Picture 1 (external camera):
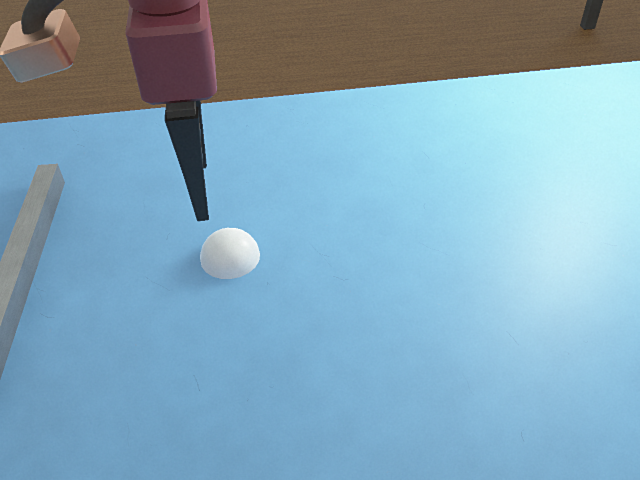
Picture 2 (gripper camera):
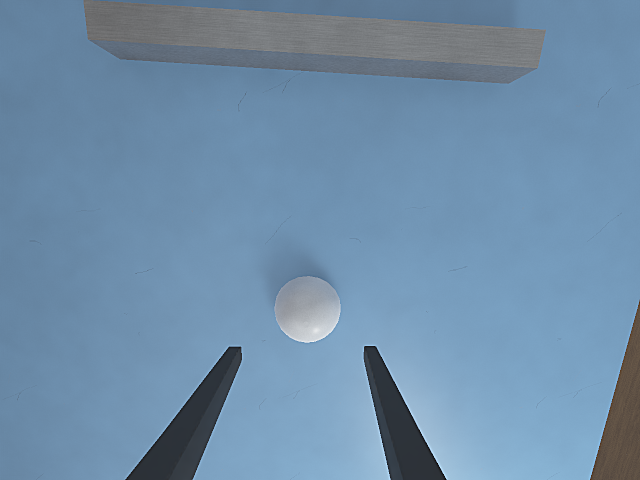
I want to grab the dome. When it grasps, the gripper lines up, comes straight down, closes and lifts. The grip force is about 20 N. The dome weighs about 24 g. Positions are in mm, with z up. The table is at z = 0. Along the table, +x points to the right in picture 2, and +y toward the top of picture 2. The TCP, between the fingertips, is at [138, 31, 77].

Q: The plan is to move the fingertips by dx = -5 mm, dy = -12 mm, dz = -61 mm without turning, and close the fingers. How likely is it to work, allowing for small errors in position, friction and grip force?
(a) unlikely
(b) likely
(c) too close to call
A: c

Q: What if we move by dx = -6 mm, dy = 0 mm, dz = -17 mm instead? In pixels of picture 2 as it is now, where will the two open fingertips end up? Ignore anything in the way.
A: [240, 334] and [349, 334]

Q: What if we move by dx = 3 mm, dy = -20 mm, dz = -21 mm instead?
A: [258, 359] and [361, 359]
